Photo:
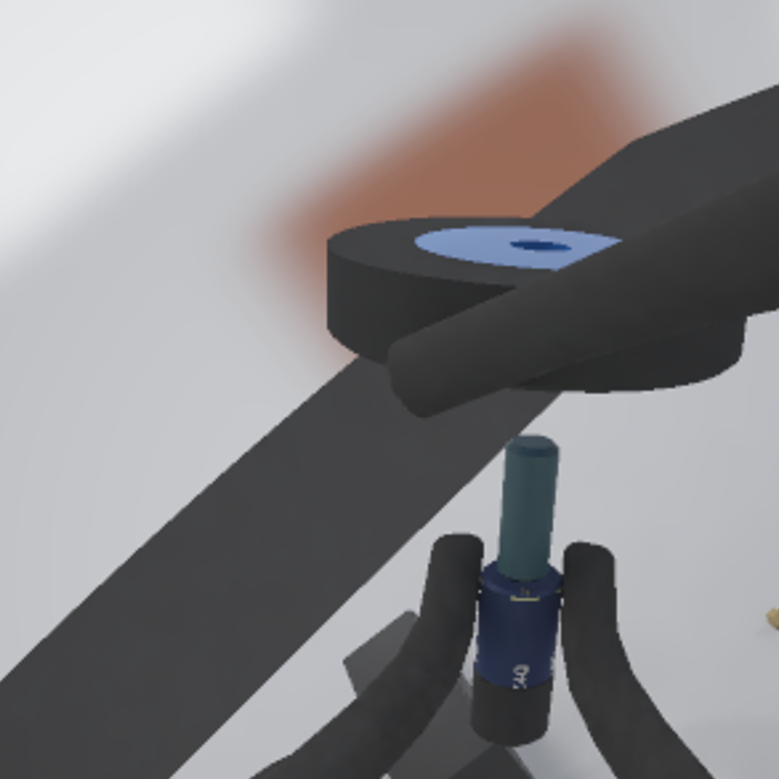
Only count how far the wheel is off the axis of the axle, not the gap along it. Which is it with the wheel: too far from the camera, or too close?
Too close to the camera, 3.4 mm.
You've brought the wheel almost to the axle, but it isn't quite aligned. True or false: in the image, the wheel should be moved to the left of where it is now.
False
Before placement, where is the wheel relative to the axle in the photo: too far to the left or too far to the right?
It's too far to the left.
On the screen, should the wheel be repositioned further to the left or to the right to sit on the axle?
It should be repositioned further to the right.
